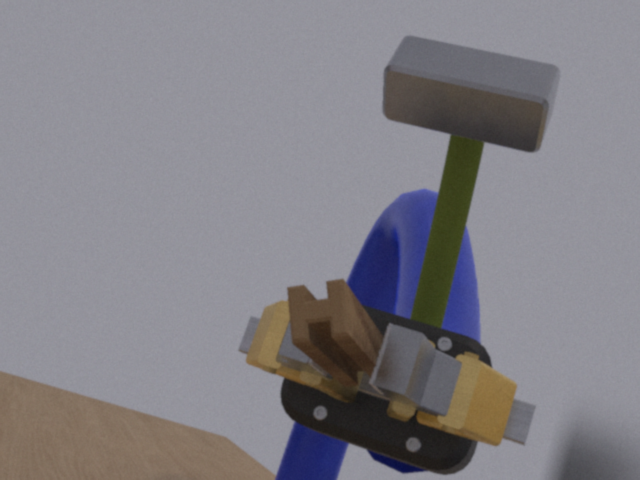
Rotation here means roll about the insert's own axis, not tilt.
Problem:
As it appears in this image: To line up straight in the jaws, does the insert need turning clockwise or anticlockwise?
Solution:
Clockwise
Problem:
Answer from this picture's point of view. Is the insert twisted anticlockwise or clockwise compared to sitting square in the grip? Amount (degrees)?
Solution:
Anticlockwise, 25°
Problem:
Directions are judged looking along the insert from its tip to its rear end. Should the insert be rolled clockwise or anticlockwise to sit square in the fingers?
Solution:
Clockwise
